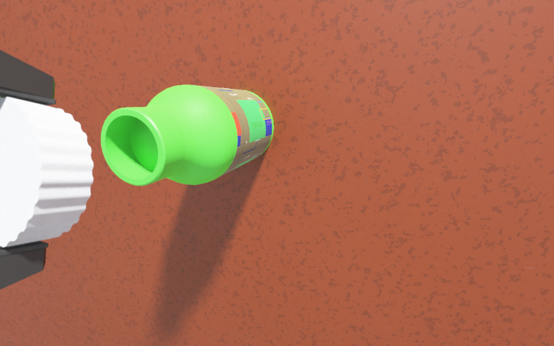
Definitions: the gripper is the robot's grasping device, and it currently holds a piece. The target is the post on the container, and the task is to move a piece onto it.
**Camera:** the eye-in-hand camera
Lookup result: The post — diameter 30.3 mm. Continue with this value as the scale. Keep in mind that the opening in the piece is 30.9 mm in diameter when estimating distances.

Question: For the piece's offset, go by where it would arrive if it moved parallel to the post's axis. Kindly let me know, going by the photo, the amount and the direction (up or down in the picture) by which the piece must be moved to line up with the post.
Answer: Up, 2 mm
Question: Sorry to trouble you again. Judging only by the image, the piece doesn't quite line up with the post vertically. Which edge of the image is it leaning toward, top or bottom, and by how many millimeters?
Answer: Bottom, 2 mm
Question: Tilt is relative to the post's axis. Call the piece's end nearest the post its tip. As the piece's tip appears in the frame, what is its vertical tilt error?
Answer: Tip tilted down
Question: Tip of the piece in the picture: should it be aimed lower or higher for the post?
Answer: higher
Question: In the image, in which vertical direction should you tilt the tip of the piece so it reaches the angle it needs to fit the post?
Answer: Up
